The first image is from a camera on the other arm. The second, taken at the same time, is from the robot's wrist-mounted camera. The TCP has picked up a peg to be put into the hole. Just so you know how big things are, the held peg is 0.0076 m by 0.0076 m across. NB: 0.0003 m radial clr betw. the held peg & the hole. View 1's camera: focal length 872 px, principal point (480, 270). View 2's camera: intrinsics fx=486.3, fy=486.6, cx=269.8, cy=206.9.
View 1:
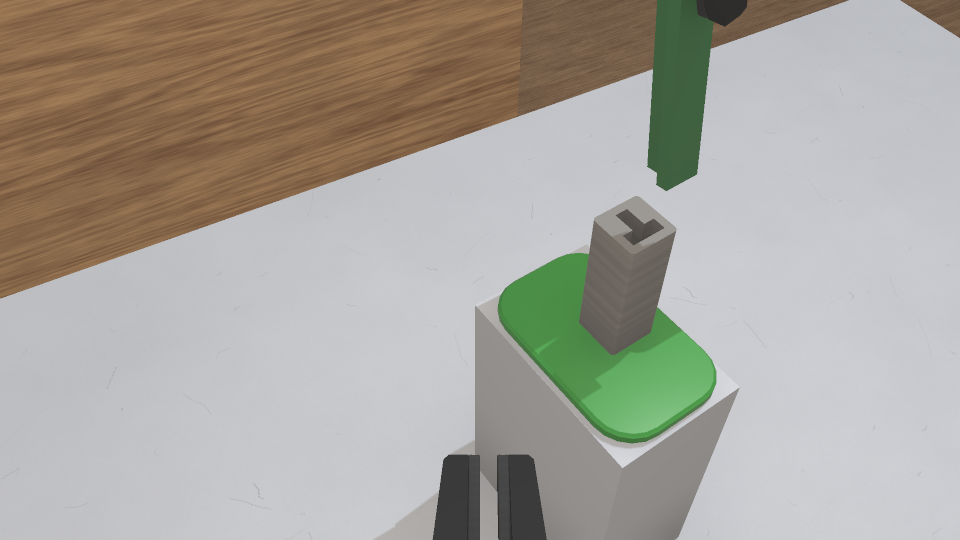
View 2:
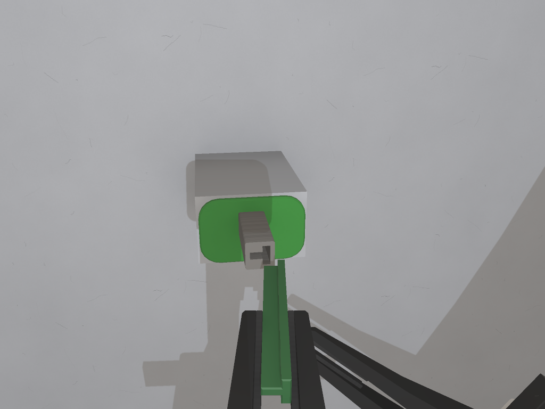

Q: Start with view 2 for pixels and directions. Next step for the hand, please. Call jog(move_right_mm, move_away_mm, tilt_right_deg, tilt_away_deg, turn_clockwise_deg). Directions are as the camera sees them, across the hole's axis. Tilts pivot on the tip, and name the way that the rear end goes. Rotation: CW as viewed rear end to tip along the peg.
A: jog(-3.8, 0.9, 8, 2, 0)
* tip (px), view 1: (666, 174)
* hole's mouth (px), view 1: (635, 224)
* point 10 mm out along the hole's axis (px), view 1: (642, 186)
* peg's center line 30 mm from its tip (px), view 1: (678, 21)
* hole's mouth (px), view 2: (260, 255)
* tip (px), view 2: (274, 268)
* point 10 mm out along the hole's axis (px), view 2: (263, 267)
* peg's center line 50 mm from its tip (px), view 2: (275, 356)
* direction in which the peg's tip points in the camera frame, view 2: [0.00, -0.36, 0.93]
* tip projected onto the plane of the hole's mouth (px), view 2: (268, 250)
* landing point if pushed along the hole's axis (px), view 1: (654, 230)
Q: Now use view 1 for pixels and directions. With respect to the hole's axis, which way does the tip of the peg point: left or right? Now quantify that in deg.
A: right, 6.4 degrees
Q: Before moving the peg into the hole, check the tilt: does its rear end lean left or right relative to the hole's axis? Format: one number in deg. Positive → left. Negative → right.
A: 6.4
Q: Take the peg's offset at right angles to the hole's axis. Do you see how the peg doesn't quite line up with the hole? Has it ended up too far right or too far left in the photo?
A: It's ended up too far right.
